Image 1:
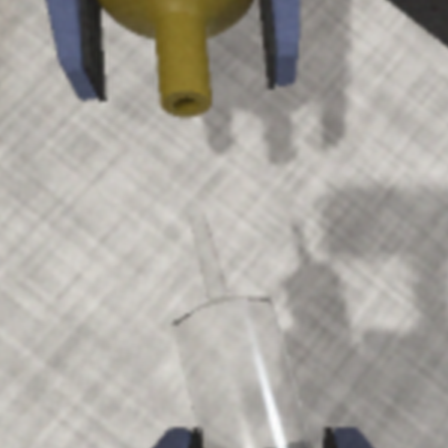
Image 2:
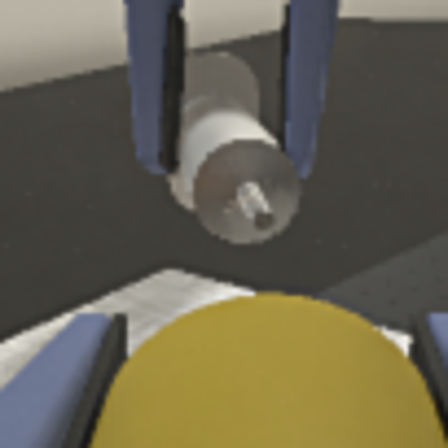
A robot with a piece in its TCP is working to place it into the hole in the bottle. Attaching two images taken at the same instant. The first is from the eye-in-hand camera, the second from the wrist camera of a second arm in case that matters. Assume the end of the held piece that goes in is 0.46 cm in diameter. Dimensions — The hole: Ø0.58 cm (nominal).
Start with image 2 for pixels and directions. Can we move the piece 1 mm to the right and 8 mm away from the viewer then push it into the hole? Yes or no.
No. Tilt the piece's back end 9° to the right and 3° toward the viewer, pivoting on its tip. Then make that move, and slide it straight in.
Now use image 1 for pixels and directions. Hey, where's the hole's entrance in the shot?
(186, 105)
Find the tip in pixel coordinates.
(197, 216)
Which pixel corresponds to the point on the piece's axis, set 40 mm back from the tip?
(246, 405)
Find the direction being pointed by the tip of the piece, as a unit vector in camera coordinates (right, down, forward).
[-0.26, -0.96, 0.10]
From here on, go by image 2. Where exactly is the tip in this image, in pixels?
(263, 220)
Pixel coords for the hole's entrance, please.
(268, 334)
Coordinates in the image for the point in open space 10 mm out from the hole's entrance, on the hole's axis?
(268, 306)
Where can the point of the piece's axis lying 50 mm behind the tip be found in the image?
(228, 160)
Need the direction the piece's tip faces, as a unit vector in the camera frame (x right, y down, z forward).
[0.16, 0.24, -0.96]
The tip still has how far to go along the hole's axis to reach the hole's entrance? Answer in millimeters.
29 mm
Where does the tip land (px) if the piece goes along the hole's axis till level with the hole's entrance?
(262, 285)
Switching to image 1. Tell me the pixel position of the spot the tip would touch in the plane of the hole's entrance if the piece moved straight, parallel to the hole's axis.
(185, 85)
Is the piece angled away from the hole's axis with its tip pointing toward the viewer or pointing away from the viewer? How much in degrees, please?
toward, 2°
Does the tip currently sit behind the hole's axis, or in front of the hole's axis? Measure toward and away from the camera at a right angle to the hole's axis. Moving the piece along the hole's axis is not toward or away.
in front
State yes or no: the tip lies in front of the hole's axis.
yes
